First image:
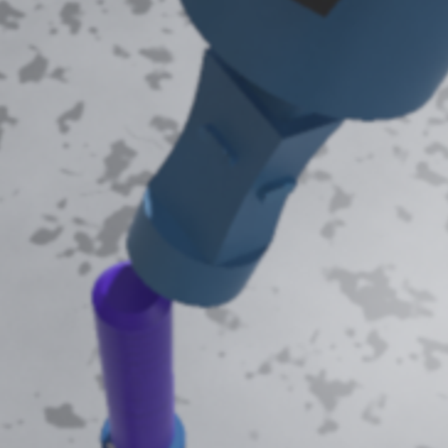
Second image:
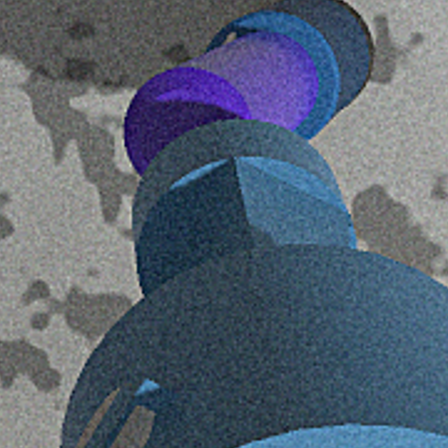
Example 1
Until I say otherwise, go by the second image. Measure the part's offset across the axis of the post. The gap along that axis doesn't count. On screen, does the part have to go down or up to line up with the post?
Up
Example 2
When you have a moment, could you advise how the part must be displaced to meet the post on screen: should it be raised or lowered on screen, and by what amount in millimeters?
Raised, 7 mm
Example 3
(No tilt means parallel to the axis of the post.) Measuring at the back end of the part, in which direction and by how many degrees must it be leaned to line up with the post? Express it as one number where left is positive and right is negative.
+15°
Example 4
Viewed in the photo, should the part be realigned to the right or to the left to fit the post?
Left
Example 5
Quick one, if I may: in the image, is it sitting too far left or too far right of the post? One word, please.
right
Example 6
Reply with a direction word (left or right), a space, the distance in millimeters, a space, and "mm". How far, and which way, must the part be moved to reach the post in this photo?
left 6 mm
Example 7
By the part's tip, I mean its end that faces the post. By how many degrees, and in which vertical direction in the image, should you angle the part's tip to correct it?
14° down
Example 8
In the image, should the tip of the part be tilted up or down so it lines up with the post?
down
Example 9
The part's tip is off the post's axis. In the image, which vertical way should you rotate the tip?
Down
